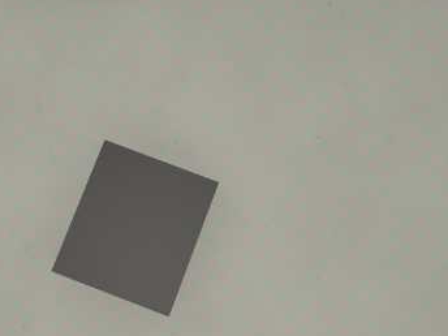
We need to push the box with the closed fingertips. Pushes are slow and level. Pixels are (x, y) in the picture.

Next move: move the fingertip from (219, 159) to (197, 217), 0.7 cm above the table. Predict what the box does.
It slides, and turns clockwise by about 10° (seen from above).

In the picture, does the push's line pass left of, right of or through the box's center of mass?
Right of it
